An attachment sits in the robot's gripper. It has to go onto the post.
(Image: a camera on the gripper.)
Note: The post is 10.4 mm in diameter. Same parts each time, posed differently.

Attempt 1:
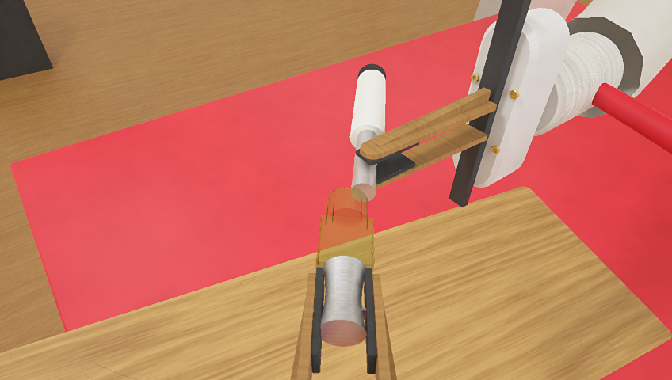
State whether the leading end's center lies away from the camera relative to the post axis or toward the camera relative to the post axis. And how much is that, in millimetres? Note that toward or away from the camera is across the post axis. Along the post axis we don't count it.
toward, 4.3 mm

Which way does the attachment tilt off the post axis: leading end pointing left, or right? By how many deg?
left, 3°

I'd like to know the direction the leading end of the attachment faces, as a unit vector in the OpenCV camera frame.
[0.06, -0.65, 0.76]

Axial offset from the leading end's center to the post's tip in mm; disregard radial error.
11.8 mm

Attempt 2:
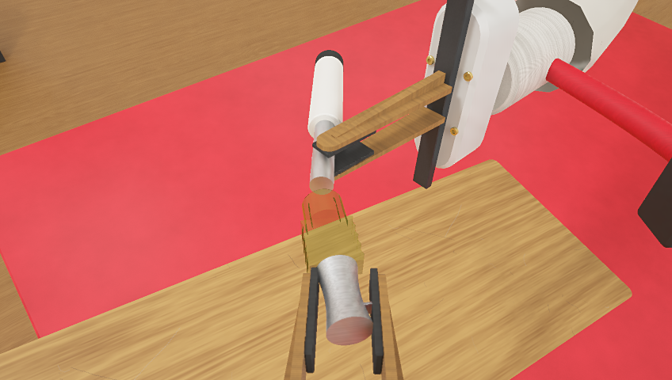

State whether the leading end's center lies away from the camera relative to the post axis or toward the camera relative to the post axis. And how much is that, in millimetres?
toward, 2.1 mm

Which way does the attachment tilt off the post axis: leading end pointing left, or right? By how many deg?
left, 10°

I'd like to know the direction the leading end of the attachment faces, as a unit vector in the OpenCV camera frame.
[-0.16, -0.62, 0.77]

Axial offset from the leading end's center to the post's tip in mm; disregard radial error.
13.4 mm

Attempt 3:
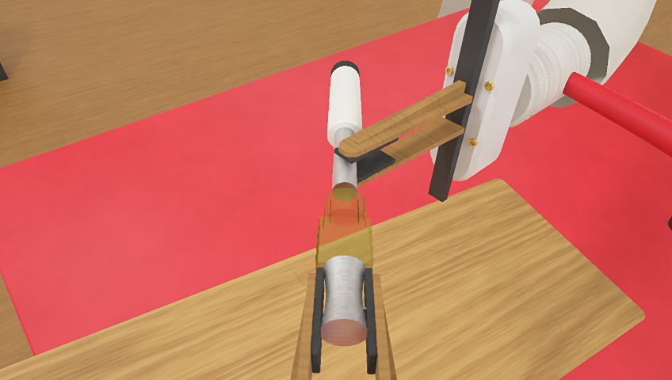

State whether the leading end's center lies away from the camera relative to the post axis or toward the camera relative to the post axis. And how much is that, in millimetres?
0.0 mm

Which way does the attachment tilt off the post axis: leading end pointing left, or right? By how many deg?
0°

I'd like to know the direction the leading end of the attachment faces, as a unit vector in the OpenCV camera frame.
[0.03, -0.64, 0.77]

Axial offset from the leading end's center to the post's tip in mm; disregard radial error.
6.8 mm

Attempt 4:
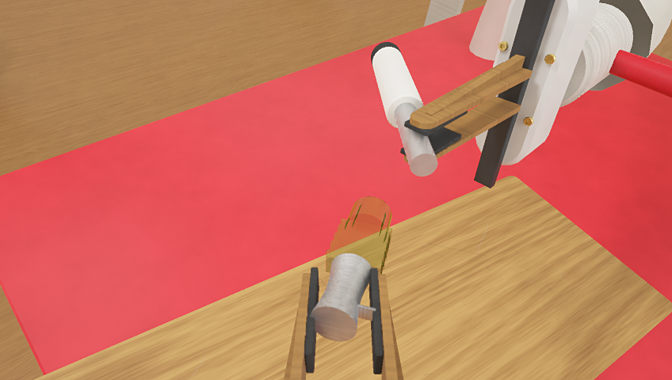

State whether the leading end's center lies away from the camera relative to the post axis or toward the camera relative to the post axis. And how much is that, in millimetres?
away, 15.3 mm

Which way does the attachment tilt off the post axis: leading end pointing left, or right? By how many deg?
right, 15°

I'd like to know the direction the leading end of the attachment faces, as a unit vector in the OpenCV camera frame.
[0.28, -0.52, 0.81]

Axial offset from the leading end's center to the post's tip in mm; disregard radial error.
2.6 mm

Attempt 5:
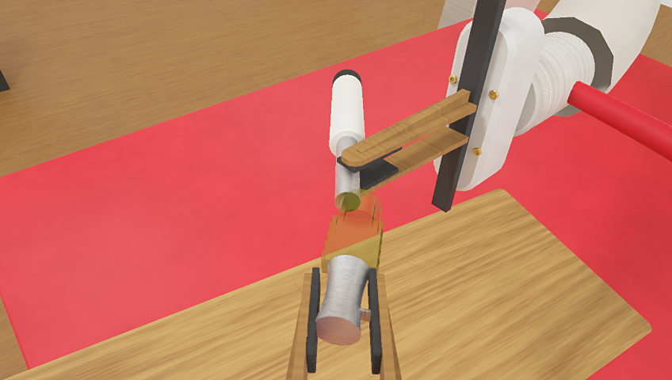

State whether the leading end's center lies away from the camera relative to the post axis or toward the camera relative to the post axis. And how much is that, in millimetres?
away, 0.4 mm

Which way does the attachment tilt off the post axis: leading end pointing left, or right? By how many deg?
right, 9°

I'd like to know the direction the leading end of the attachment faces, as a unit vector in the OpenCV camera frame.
[0.18, -0.62, 0.77]

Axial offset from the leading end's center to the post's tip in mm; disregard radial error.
1.3 mm

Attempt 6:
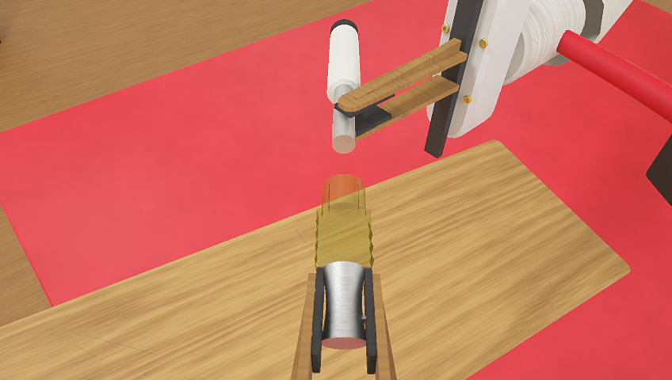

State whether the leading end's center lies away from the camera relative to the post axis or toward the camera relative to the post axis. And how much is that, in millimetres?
toward, 3.9 mm

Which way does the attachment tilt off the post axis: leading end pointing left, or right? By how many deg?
0°

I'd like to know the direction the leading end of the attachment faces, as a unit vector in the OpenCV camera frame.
[0.02, -0.83, 0.56]

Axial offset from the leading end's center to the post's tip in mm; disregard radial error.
31.0 mm

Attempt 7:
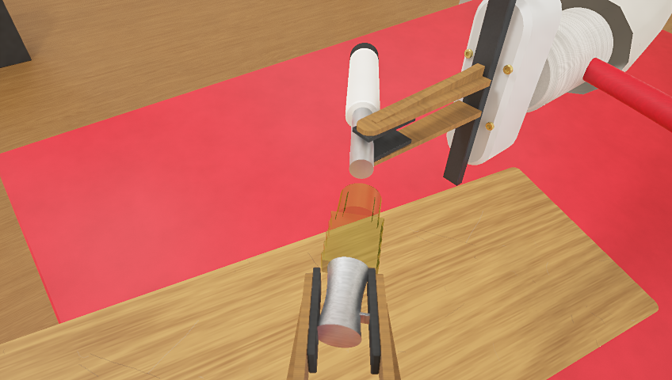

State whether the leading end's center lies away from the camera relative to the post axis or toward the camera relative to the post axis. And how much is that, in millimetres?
away, 0.3 mm

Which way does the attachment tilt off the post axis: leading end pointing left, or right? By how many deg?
right, 6°

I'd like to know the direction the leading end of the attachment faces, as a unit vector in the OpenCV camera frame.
[0.17, -0.70, 0.70]

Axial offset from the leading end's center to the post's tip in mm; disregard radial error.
17.8 mm

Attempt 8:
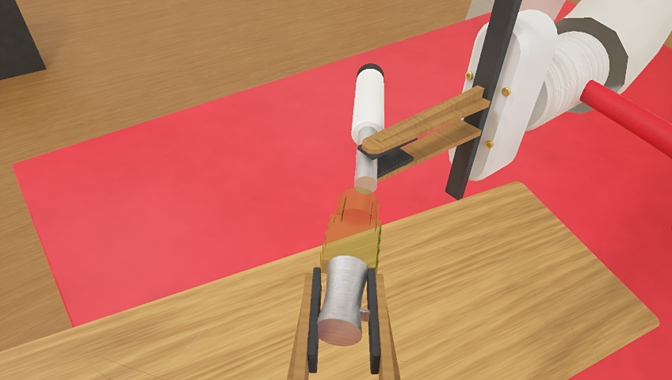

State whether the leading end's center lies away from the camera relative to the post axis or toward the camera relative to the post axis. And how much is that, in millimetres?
toward, 9.1 mm

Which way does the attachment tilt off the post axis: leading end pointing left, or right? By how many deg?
right, 4°

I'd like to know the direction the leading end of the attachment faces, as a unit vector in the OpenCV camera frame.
[0.16, -0.64, 0.75]

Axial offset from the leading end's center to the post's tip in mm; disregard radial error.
22.6 mm
